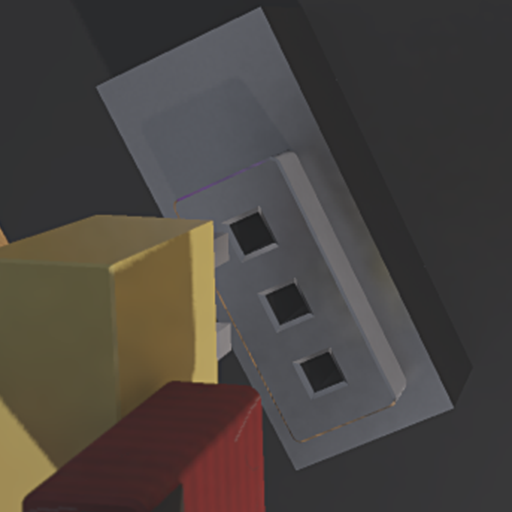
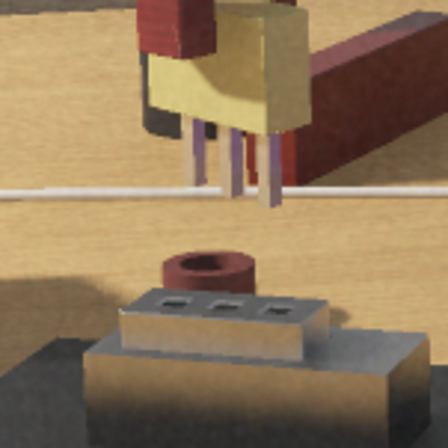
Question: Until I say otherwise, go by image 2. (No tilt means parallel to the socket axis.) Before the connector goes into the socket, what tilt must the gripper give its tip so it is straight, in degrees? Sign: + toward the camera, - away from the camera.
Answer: +2°
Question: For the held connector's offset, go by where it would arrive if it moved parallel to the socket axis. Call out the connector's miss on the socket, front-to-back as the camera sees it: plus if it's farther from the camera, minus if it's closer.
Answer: -1 mm
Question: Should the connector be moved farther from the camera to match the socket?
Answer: Yes
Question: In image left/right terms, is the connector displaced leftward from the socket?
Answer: No
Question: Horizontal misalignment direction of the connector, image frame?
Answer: right
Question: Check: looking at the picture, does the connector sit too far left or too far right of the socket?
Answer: Too far right
